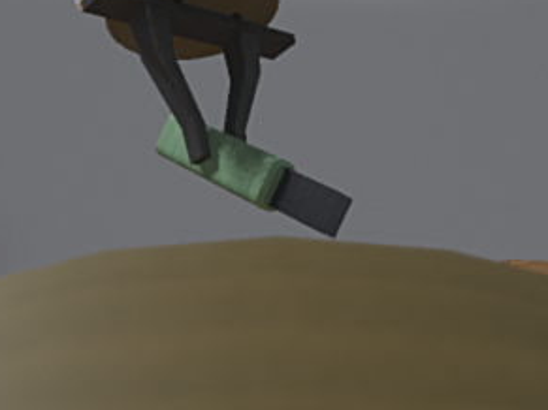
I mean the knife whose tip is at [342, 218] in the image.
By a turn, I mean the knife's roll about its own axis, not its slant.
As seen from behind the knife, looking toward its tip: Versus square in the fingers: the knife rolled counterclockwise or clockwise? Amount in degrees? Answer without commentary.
counterclockwise, 12.0°
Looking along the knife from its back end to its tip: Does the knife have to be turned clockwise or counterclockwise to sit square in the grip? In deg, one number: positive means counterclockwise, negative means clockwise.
-12.0
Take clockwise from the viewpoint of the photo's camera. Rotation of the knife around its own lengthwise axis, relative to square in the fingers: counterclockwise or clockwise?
clockwise
